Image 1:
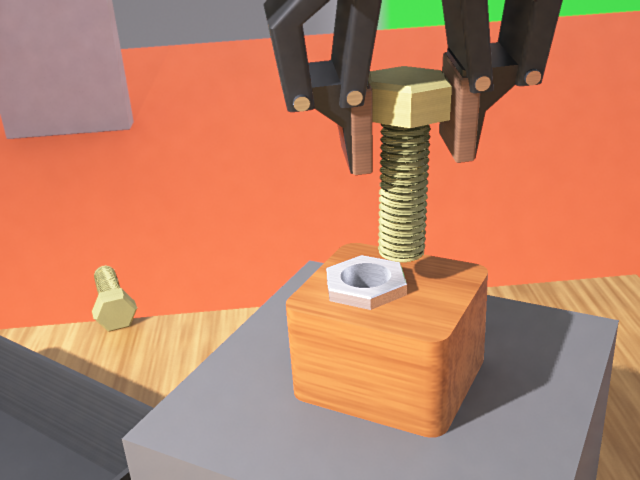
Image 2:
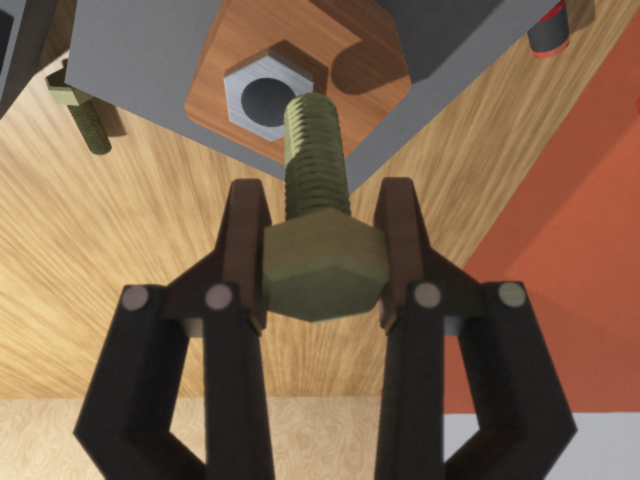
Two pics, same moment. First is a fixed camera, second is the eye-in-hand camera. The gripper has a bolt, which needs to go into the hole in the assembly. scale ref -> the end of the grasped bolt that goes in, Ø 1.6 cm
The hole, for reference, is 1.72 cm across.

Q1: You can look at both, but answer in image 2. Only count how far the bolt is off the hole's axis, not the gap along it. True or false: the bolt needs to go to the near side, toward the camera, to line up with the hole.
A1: False
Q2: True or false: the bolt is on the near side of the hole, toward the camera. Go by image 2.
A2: True
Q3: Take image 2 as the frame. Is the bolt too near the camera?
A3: Yes
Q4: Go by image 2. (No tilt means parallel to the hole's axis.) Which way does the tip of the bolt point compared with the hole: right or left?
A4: Left
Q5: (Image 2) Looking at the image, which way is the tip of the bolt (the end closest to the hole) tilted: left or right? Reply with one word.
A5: left
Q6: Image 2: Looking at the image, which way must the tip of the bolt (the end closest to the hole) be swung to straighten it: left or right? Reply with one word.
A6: right
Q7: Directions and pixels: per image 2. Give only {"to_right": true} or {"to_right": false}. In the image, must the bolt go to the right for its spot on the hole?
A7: {"to_right": false}
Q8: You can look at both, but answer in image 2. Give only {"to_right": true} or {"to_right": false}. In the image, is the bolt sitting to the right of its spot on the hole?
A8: {"to_right": true}
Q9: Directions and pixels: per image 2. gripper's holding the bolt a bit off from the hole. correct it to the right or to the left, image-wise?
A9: to the left
